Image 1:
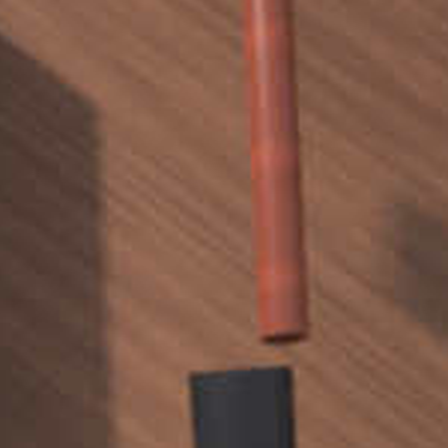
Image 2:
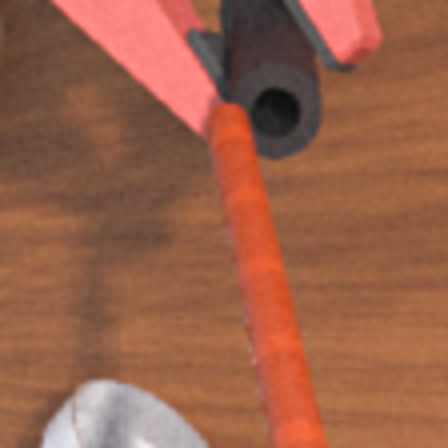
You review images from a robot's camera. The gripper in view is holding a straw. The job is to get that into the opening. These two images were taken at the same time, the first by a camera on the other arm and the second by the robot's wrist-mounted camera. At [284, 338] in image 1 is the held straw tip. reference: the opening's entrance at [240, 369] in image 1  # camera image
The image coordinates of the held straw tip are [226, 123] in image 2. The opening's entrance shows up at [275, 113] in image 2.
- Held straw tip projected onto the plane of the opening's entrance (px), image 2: [226, 114]
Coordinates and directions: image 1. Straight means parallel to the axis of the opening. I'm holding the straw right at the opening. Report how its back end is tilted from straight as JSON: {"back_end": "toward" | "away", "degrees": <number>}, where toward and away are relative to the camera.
{"back_end": "away", "degrees": 12}
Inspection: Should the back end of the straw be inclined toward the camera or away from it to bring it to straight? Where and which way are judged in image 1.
The back end should be inclined 12° toward the camera.
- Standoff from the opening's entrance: 3.0 mm
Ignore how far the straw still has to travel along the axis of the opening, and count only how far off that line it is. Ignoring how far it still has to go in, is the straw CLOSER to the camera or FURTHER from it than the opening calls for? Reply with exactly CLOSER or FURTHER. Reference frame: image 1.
CLOSER
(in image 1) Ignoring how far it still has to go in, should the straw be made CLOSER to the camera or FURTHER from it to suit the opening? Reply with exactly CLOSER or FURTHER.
FURTHER
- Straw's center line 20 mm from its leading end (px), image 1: [275, 158]
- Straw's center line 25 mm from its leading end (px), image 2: [253, 243]
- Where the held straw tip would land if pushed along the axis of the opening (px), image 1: [285, 366]
